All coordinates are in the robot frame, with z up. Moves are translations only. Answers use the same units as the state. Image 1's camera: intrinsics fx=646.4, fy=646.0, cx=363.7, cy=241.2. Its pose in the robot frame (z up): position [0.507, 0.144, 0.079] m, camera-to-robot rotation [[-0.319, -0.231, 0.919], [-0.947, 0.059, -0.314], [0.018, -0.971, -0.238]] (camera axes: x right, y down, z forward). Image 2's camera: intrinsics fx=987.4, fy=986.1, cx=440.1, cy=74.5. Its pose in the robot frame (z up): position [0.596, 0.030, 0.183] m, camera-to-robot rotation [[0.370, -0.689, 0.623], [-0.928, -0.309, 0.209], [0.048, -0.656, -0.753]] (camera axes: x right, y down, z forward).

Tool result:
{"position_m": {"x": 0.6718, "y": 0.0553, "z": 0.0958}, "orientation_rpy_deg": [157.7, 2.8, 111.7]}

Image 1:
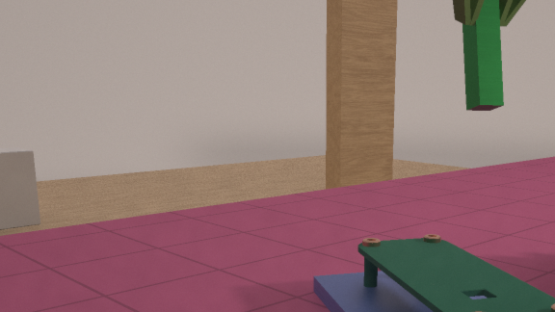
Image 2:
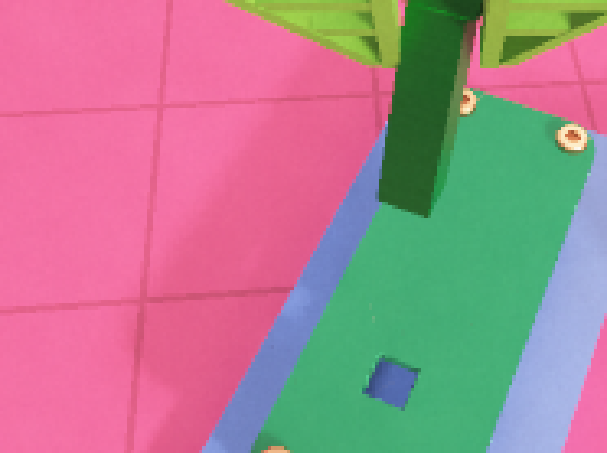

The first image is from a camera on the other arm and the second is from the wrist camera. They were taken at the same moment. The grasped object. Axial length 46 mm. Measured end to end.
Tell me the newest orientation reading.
[157.7, 2.8, 111.7]
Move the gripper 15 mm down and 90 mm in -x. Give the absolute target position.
{"x": 0.5818, "y": 0.0553, "z": 0.0808}
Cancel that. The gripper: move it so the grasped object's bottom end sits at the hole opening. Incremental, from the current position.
{"x": -0.0041, "y": 0.0006, "z": -0.0516}
